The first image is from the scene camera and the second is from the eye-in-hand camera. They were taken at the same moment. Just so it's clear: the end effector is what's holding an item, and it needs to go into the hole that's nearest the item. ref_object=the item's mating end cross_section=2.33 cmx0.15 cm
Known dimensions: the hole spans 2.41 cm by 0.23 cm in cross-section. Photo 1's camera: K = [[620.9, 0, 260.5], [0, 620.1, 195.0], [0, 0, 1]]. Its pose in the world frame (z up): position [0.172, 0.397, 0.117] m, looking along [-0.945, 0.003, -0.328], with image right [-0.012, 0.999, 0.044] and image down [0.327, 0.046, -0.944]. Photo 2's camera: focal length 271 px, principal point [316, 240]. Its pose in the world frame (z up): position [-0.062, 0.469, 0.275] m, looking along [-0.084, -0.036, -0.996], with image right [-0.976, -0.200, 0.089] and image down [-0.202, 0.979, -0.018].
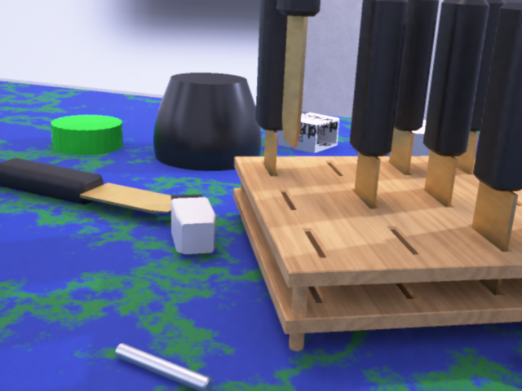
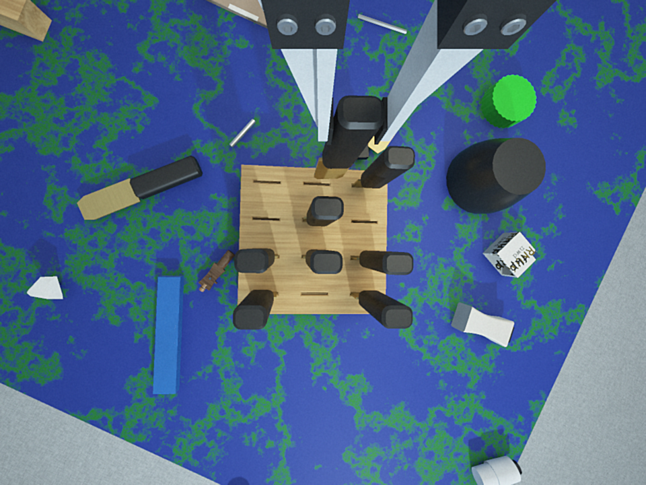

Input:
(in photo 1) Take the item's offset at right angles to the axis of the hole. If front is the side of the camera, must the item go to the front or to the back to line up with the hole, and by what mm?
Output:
To the front, 6.4 mm.
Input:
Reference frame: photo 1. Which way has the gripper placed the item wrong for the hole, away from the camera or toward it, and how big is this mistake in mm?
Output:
Away from the camera, 6.4 mm.
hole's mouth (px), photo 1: [288, 199]
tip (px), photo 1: [289, 143]
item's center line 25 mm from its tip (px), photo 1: [293, 83]
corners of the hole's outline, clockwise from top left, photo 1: [280, 190], [285, 190], [297, 209], [292, 209]
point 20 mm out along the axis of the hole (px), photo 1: [291, 153]
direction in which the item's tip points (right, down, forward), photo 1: [-0.04, 0.94, 0.33]
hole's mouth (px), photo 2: [316, 183]
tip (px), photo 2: [327, 178]
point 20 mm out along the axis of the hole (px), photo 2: [319, 178]
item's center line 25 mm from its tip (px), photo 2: [331, 170]
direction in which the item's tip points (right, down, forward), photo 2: [-0.09, 0.02, 1.00]
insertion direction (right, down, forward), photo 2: [-0.09, 0.02, 1.00]
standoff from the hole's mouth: 22.3 mm
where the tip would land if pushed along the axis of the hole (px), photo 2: [323, 184]
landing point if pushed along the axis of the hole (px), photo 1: [286, 194]
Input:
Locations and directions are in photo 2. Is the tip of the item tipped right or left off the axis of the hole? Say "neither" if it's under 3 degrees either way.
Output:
neither
